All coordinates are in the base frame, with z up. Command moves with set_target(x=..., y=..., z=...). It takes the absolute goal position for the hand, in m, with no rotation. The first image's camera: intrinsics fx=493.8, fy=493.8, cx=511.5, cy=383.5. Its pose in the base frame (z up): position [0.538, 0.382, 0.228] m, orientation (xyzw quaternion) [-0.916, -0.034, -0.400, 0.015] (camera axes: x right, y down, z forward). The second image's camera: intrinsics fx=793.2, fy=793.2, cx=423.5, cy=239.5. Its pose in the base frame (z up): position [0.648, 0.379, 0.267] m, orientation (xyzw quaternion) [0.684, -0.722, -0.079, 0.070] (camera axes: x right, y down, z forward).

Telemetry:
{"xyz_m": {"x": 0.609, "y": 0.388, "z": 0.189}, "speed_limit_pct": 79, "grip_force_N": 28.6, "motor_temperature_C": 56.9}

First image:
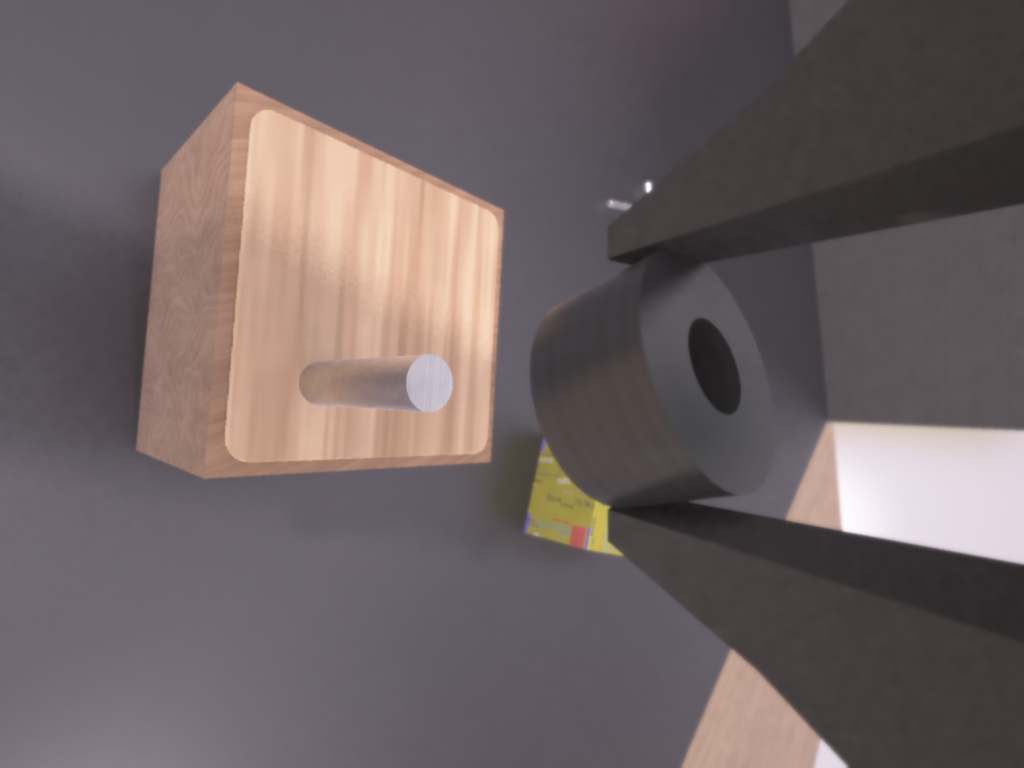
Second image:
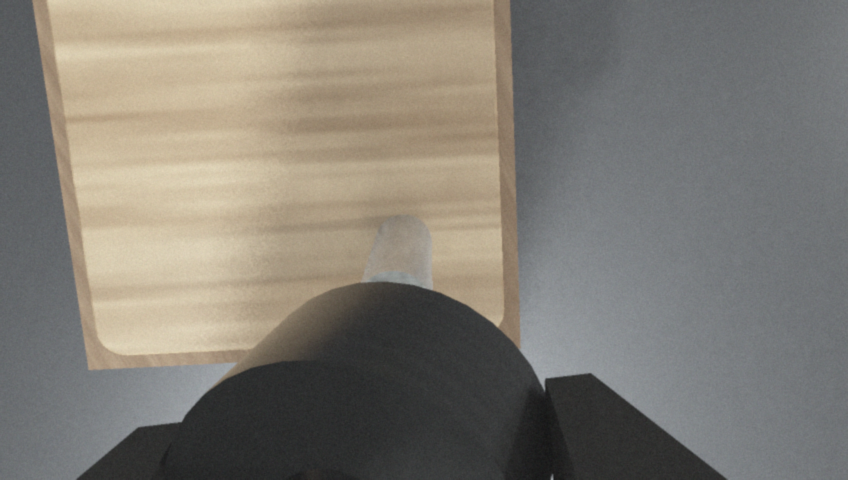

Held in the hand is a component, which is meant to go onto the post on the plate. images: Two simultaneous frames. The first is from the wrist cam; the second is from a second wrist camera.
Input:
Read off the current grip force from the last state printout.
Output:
28.6 N
